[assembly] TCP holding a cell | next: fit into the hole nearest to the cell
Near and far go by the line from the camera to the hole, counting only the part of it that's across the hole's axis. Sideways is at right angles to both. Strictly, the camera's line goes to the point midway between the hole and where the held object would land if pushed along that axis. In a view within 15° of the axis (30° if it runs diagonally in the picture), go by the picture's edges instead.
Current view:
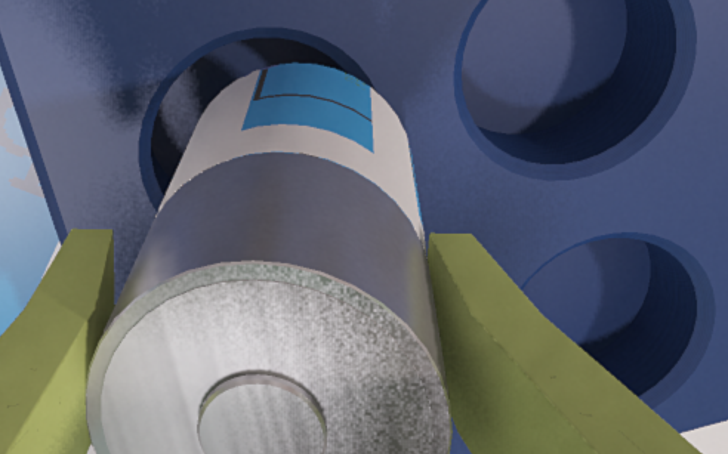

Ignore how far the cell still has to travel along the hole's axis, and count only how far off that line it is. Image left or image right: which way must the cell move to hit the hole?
Image left

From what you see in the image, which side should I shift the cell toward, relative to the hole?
The left

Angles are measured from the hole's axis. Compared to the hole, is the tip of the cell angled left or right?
Right.

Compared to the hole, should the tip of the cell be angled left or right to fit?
Left.

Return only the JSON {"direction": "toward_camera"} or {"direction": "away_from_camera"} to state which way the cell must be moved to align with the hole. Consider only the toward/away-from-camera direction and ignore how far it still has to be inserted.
{"direction": "toward_camera"}
